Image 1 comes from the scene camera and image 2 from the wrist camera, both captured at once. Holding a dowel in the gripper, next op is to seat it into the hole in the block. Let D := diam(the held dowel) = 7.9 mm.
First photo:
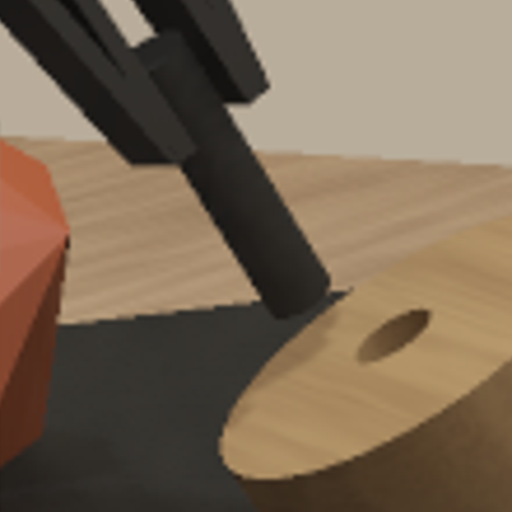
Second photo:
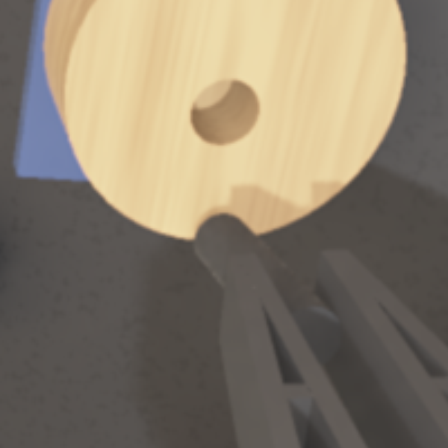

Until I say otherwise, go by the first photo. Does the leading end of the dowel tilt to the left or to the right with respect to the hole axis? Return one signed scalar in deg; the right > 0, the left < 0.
-1
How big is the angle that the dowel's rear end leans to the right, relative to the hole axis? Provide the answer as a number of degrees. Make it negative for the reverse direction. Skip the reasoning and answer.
1
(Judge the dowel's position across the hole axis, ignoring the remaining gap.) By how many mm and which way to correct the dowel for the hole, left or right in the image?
6.1 mm right
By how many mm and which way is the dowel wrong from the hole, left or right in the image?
6.1 mm left
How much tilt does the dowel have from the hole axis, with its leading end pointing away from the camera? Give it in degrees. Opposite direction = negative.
8
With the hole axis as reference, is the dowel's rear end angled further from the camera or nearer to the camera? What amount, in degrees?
8° nearer
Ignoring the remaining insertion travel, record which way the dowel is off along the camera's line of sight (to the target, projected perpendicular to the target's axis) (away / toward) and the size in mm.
Away, 16.3 mm
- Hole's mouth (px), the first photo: [393, 336]
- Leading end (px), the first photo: [300, 295]
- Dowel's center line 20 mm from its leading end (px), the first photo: [216, 159]
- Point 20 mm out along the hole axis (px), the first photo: [299, 192]
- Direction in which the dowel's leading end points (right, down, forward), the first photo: [0.54, 0.71, 0.45]
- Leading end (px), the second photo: [221, 239]
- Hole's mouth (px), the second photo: [225, 112]
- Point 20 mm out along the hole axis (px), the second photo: [266, 170]
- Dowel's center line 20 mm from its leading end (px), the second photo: [266, 290]
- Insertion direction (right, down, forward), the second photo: [-0.05, -0.49, 0.87]
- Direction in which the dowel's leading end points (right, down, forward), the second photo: [-0.08, -0.37, 0.92]
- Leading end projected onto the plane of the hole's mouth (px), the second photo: [213, 226]
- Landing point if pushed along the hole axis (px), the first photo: [319, 324]
